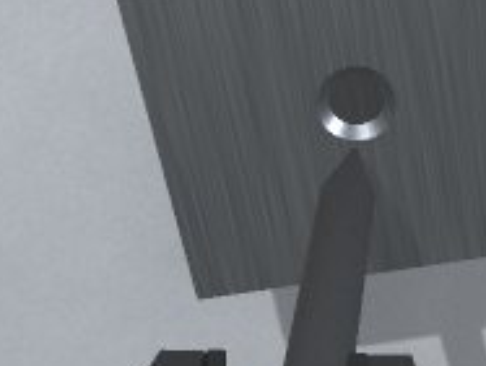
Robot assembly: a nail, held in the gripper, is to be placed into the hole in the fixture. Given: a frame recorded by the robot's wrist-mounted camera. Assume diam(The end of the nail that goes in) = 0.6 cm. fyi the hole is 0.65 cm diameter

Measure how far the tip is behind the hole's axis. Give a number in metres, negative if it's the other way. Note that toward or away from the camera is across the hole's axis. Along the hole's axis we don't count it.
0.005
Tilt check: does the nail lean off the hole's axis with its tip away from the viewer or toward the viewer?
toward
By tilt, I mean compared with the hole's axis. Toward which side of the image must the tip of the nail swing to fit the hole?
Left
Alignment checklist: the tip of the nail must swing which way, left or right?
left
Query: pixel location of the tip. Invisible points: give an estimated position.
(354, 151)
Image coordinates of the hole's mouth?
(356, 103)
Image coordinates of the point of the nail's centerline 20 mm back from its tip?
(335, 264)
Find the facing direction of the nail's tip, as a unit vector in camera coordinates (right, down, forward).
[0.07, -0.51, 0.86]
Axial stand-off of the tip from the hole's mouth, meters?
0.003 m
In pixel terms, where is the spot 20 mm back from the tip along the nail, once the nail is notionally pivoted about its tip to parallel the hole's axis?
(354, 242)
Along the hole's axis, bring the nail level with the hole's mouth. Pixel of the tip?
(355, 140)
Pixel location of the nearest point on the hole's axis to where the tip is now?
(356, 114)
